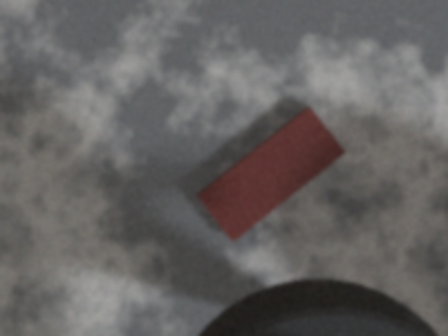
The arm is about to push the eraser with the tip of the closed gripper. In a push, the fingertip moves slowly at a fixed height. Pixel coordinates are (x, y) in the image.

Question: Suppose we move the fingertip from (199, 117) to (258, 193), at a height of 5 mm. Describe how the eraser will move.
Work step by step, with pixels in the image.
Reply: In the image, it goes mostly down.
The center of mass is at (271, 173).
The push's line passes left of the center of mass.
Pushing down, left of the center of mass, turns it counterclockwise.
Answer: It slides, and turns counterclockwise by about 35° (seen from above).
